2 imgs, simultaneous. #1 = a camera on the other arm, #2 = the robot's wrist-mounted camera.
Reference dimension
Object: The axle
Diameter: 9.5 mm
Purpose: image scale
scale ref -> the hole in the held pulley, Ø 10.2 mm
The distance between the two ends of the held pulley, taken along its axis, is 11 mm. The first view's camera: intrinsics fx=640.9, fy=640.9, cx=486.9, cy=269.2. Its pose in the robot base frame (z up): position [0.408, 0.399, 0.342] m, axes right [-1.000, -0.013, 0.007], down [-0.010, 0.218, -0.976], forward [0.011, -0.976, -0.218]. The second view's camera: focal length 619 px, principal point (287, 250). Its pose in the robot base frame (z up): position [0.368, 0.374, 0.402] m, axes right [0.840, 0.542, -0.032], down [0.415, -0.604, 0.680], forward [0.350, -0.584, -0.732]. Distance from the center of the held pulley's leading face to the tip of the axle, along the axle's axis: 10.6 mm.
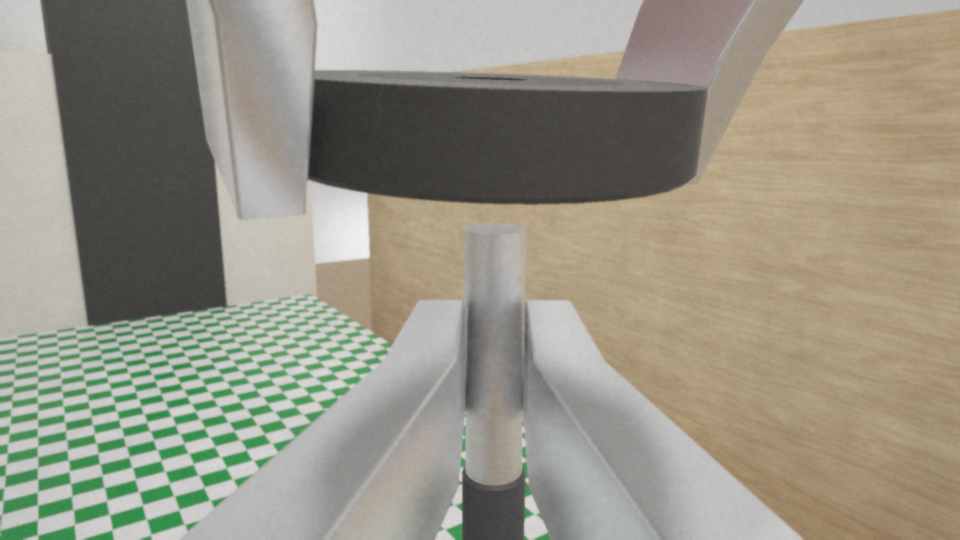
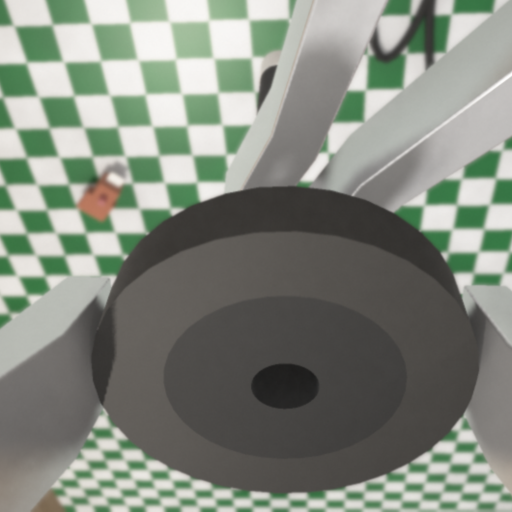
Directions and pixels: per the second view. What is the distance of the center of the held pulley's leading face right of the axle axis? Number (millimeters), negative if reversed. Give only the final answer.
3

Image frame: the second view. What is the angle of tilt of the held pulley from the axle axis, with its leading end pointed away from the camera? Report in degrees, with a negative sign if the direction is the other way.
5

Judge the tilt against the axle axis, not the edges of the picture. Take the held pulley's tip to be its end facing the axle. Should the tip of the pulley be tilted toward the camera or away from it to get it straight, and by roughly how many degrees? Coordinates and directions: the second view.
Toward the camera, 5°

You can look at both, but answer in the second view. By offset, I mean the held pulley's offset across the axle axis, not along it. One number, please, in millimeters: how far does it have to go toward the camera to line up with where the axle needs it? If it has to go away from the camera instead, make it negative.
-4 mm

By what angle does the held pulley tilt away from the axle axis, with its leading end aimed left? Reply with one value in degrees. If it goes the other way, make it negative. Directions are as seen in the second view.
1
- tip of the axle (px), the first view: (495, 228)
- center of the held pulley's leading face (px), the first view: (488, 161)
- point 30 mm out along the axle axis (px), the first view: (496, 21)
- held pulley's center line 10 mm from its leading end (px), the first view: (490, 89)
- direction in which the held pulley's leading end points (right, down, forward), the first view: [-0.03, 0.95, 0.32]
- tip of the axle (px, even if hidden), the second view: (266, 300)
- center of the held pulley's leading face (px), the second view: (285, 332)
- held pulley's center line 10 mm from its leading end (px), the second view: (285, 379)
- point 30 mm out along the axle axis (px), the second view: (258, 451)
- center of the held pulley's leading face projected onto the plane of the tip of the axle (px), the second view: (286, 286)
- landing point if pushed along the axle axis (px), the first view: (488, 234)

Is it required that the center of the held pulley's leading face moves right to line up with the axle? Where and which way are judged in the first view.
yes

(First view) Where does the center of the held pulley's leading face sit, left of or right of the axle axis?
left
